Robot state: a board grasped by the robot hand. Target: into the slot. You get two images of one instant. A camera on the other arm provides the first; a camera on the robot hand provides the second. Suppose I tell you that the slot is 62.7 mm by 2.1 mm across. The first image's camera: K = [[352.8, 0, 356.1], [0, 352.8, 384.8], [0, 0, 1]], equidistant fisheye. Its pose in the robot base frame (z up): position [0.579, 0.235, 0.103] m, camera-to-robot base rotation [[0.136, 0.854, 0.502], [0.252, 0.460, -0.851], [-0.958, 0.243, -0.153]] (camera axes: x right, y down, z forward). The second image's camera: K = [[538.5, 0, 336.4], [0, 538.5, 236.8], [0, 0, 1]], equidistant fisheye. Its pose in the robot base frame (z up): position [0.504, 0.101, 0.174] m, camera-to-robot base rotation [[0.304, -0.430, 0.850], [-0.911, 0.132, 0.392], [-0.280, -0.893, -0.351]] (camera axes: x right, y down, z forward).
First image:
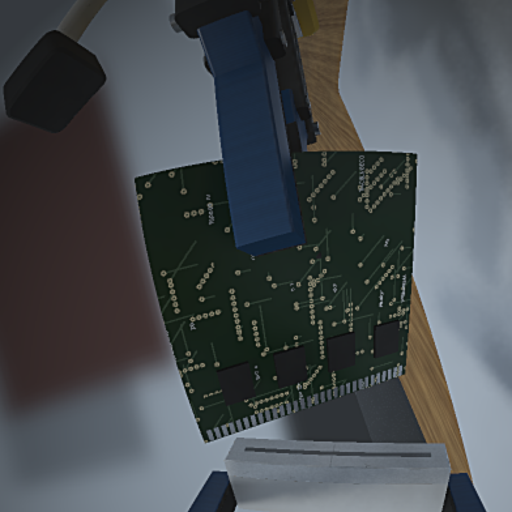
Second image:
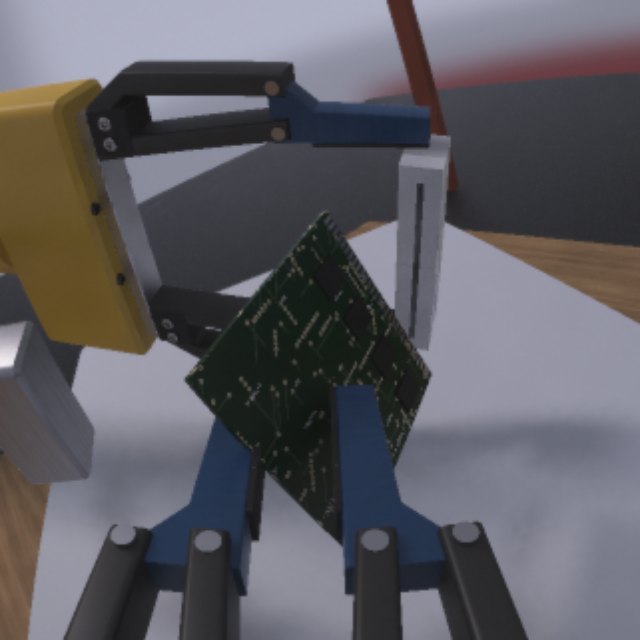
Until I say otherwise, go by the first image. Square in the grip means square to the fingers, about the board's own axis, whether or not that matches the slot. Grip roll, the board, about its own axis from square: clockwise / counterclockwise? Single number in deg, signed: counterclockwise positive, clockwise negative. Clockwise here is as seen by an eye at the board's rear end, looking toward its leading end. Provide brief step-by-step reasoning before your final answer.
Across its leading end, its midline runs from [208, 440] to [400, 374]
Square in the fingers, that would run from [214, 400] to [421, 409]
So it's rolled about 34° counterclockwise
Final answer: 34

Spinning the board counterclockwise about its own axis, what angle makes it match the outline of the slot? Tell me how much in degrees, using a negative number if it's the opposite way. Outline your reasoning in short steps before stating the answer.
Across its leading end, its midline runs from [208, 440] to [400, 374]
Matched to the slot, that would run from [213, 402] to [420, 407]
So it's rolled about 32° counterclockwise
Final answer: -32

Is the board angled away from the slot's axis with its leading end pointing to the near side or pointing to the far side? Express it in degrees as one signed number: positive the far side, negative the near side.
8

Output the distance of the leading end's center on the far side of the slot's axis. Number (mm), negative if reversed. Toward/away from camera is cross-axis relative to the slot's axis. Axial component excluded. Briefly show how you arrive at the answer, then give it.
The first image: leading end at [312, 405], slot at [335, 453]
The second image: leading end at [381, 298], slot at [415, 269]
Let g be the gap along the axis, d the offset away from the first image's camera, and s the offset to the right in the first image
s ≈ -6.2 mm
In the first image it looks 13.6 mm out along the axis: 0.77 g + 0.63 d + 0.02 s = 13.6
In the second image it looks -7.5 mm across the axis (right is positive): 0.96 d + 0.29 s = -7.5
Solving: g = 22.7 mm, d = -5.9 mm
Final answer: -5.9

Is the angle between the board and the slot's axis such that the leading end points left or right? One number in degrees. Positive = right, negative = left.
1

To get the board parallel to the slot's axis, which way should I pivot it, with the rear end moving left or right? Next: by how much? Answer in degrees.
Right, 1°

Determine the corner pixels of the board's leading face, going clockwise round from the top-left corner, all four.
[207, 438], [399, 373], [402, 375], [208, 442]

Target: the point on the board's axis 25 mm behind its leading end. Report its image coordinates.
[303, 323]

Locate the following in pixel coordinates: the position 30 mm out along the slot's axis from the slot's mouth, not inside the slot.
[332, 370]

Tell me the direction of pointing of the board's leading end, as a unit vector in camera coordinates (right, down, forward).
[0.01, 0.81, 0.59]

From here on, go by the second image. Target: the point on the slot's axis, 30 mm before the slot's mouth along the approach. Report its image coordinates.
[399, 332]

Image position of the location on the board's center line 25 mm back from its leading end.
[349, 358]

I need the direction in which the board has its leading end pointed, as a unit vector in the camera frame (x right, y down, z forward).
[0.39, -0.53, 0.76]

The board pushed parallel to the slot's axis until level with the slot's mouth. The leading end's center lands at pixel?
[395, 253]

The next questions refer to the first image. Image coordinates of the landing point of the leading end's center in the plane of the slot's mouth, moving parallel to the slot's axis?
[317, 466]

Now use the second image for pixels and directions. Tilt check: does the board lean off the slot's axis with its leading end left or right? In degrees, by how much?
Right, 7°

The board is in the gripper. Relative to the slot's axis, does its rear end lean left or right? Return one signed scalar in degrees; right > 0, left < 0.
-7

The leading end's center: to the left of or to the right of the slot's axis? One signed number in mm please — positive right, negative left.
-7.6

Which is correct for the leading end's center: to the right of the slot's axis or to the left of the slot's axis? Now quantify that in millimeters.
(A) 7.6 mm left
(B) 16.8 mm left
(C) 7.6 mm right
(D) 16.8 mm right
A
